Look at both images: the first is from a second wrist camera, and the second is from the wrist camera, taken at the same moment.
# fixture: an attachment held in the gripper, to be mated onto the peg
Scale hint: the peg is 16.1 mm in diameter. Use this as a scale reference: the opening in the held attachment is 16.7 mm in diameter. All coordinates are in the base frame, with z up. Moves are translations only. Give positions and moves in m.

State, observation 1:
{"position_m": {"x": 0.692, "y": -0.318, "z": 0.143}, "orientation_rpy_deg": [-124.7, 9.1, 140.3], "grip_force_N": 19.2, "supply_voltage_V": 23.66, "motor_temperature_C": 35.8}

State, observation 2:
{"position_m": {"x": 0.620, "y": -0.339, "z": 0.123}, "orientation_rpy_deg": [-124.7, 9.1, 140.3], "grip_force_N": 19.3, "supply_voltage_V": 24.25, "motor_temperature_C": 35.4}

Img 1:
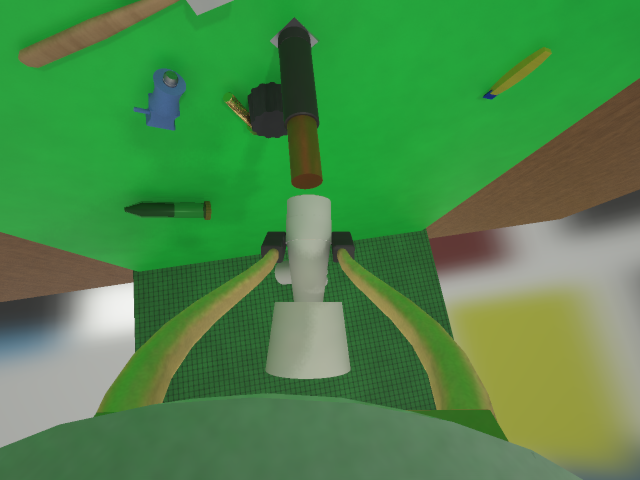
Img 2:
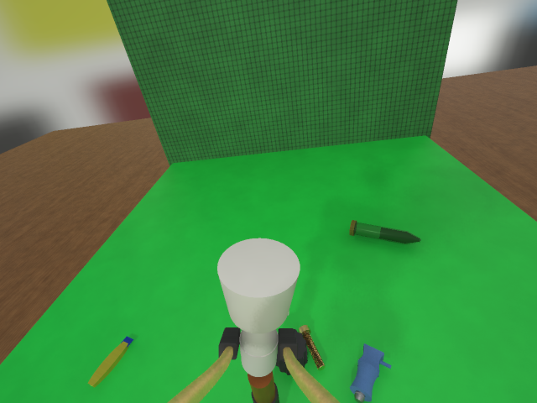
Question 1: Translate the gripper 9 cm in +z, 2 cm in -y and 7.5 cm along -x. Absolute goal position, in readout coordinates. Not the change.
{"x": 0.545, "y": -0.359, "z": 0.213}
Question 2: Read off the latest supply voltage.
24.25 V
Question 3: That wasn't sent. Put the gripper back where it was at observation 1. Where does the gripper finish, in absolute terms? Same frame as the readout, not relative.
{"x": 0.692, "y": -0.318, "z": 0.143}
